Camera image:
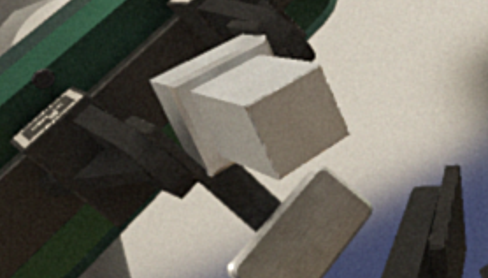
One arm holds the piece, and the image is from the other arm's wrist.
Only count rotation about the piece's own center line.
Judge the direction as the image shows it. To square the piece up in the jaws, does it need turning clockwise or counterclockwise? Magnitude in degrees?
counterclockwise, 19°
